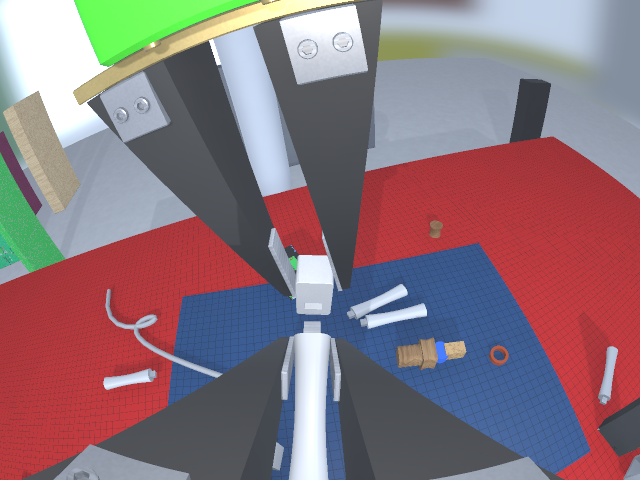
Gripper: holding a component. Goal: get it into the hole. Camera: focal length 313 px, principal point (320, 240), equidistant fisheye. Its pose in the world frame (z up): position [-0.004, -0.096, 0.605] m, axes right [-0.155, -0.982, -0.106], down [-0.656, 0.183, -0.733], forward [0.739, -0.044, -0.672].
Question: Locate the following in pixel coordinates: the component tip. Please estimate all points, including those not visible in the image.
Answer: (312, 323)

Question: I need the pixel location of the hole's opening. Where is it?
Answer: (313, 306)

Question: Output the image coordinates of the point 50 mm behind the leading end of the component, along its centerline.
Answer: (309, 435)

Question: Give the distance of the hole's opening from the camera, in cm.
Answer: 14.7 cm

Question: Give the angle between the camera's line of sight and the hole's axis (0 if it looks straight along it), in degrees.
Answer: 56 degrees

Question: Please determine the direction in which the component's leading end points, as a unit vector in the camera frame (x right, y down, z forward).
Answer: [0.02, -0.80, 0.60]

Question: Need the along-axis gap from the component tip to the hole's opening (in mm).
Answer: 9.3 mm

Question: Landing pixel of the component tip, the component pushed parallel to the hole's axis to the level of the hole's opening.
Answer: (313, 306)

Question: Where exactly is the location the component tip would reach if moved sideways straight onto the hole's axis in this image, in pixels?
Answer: (312, 323)

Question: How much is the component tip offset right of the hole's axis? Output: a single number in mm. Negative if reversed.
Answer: 0.0

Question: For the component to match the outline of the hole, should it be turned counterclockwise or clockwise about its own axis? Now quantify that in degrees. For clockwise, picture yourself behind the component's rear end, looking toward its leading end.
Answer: Clockwise, 4 degrees

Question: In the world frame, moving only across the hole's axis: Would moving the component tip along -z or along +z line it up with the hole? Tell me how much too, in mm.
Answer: 0.0 mm

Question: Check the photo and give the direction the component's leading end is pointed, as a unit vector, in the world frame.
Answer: [0.96, -0.19, 0.18]

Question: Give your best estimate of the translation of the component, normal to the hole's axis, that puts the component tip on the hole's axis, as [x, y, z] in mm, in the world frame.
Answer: [0.0, 0.0, 0.0]

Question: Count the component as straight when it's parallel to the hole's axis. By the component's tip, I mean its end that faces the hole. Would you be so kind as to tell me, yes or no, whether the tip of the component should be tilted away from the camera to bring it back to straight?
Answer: Yes
